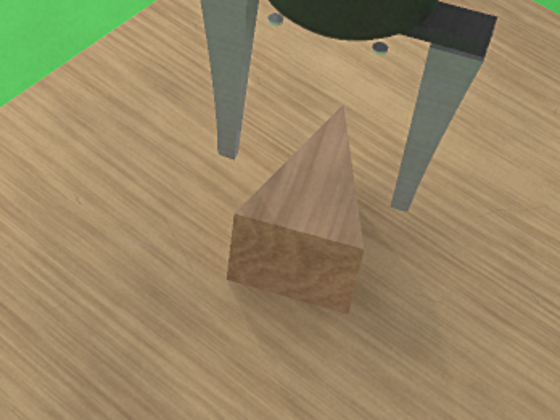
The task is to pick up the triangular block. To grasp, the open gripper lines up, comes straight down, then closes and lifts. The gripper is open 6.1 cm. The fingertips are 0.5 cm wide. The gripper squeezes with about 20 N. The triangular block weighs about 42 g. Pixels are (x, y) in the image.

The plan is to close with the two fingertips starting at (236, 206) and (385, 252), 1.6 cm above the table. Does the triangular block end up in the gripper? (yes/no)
yes
